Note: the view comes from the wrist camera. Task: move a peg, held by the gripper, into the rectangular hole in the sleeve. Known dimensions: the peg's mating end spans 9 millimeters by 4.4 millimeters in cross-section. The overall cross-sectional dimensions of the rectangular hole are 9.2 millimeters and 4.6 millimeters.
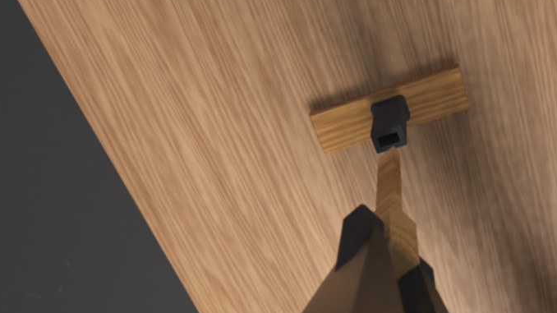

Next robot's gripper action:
Roll the peg 24° clockwise, as seen from its tail end. Move the peg 0.0006 m left and 0.0051 m toward the camera. Then guide it straight in.
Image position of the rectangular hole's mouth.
[388, 139]
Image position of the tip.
[388, 156]
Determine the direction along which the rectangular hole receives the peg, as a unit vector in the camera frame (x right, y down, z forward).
[0.02, -0.47, 0.88]
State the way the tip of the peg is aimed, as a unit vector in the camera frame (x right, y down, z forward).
[0.00, -0.47, 0.88]
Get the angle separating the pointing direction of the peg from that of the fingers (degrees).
0°
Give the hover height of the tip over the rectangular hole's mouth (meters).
0.0061 m
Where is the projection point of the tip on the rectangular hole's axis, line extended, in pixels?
[388, 144]
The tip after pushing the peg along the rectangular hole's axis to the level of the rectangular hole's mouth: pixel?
[389, 150]
